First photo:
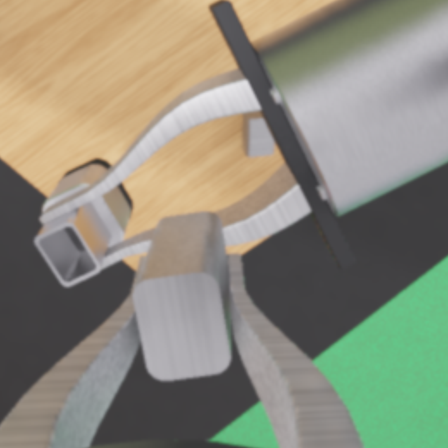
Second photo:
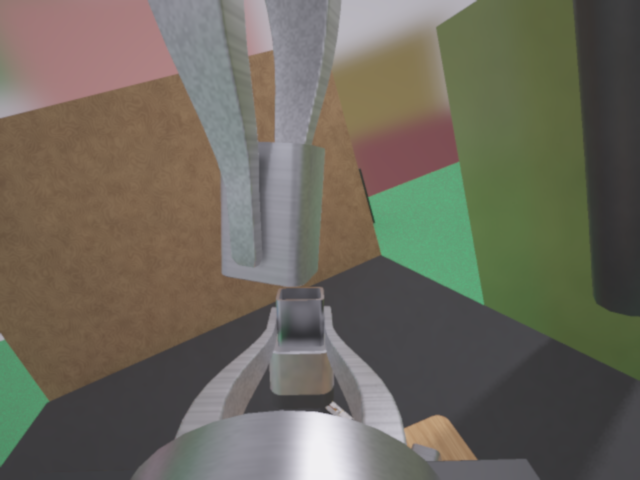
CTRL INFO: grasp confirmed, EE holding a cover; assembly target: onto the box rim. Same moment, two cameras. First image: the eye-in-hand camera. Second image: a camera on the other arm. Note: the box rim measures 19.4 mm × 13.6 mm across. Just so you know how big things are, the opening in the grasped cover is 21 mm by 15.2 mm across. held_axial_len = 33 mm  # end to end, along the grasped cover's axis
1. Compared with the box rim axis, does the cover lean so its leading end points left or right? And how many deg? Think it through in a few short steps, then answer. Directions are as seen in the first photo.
Leading end at (193, 254)
30 mm back along its center line: (183, 318)
If it were straight, that would be at (189, 324)
The difference has a component of 7.7 px left
At about 4.69 px/mm, that's 7.7 / 4.69 = 1.6 mm
Its tail end leans asin(1.6 / 30) = 3° that way, so its leading end points right
Answer: Right, 3°
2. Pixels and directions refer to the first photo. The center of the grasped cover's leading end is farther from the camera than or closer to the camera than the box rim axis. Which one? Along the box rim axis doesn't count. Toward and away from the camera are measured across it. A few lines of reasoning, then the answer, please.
The first photo: leading end at (193, 254), box rim at (68, 254)
The second photo: leading end at (271, 271), box rim at (300, 293)
Let g be the gap along the axis, d the offset away from the first photo's camera, and s the offset to the right in the first photo
s ≈ 34.1 mm
In the first photo it looks -12.3 mm out along the axis: 0.53 g + 0.84 d - 0.15 s = -12.3
In the second photo it looks 6.1 mm out along the axis: 0.92 g + 0.28 d - 0.27 s = 6.1
Solving: g = 23.8 mm, d = -23.6 mm
Answer: Closer
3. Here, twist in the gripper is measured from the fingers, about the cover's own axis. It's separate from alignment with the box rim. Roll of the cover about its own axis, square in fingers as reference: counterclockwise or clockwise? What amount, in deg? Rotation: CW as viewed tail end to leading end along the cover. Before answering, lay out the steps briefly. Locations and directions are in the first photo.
Across its leading end, its midline runs from (160, 258) to (226, 249)
Square in the fingers, that would run from (160, 254) to (226, 253)
So it's rolled about 8° counterclockwise
Answer: Counterclockwise, 8°
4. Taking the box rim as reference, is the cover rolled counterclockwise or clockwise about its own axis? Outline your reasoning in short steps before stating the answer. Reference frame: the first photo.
Across its leading end, its midline runs from (160, 258) to (226, 249)
Matched to the box rim, that would run from (163, 267) to (223, 240)
So it's rolled about 18° clockwise
Answer: Clockwise
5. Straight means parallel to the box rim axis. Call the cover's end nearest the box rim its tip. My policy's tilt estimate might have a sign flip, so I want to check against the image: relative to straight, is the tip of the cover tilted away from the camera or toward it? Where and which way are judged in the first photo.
The tip is tilted away from the camera.
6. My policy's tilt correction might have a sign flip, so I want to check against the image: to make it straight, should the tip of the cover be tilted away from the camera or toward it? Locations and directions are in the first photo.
The tip should be tilted toward the camera.
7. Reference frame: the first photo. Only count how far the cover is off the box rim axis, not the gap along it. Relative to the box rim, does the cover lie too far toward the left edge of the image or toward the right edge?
It lies too far toward the right edge.
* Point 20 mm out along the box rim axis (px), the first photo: (49, 291)
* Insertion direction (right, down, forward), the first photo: [-0.05, -0.25, 0.97]
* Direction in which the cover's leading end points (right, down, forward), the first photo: [-0.01, -0.20, 0.98]
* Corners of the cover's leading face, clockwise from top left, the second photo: (215, 275), (248, 258), (320, 268), (300, 289)
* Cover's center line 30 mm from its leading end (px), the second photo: (274, 159)
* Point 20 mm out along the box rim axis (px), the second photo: (299, 247)
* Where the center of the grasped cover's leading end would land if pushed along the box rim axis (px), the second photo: (274, 350)
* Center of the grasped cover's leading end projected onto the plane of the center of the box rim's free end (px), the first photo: (195, 214)
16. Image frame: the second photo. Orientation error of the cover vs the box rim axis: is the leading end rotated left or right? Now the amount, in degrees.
Left, 4°
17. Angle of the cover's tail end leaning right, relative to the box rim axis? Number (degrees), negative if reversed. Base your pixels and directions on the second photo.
+4
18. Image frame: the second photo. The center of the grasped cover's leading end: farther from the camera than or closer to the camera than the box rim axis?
Closer
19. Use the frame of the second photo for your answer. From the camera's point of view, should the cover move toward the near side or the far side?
Toward the far side.
